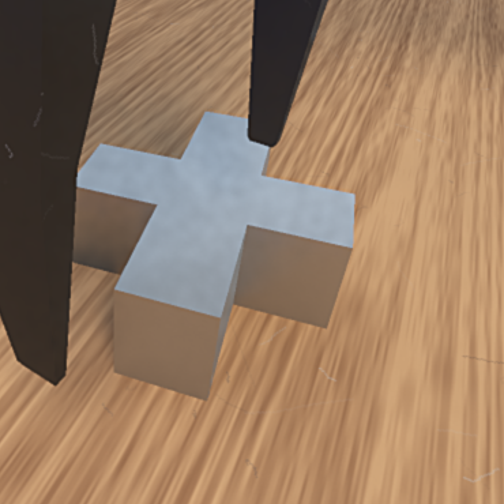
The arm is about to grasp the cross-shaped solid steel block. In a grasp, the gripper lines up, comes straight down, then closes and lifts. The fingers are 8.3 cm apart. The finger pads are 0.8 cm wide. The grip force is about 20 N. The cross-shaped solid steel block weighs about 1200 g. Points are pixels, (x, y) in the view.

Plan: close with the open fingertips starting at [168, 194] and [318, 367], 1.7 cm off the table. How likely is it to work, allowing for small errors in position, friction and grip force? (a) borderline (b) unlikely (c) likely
a
